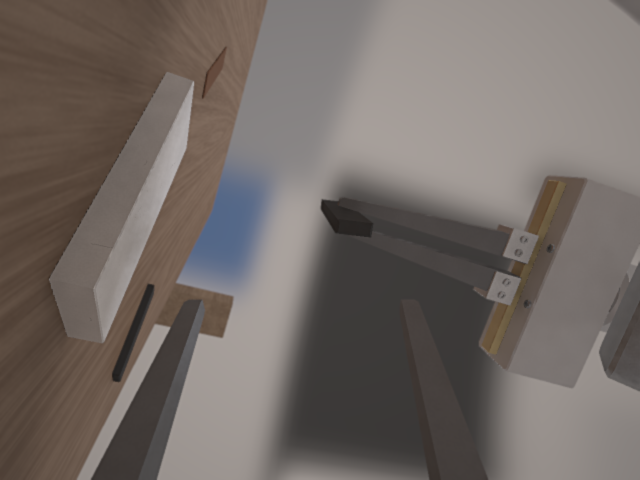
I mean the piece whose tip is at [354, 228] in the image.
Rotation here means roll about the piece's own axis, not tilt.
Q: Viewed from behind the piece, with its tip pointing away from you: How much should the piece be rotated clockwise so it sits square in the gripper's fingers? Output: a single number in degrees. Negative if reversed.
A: -9.7
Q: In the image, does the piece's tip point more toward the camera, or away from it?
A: toward
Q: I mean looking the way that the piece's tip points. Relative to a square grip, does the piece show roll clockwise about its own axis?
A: yes
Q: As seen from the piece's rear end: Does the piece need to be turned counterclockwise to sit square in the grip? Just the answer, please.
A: yes
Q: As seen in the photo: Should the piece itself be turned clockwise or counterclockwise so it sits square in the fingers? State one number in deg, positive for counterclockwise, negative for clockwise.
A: -9.7
